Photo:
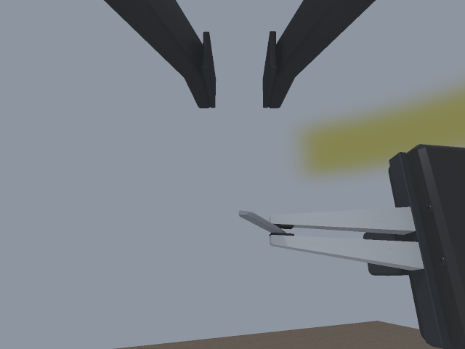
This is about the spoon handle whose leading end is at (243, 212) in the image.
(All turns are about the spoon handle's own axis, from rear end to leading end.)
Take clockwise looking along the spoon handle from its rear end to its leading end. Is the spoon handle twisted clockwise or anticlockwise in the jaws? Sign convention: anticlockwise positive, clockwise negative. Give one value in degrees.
10
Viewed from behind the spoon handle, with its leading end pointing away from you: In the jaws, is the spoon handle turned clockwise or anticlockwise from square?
Anticlockwise
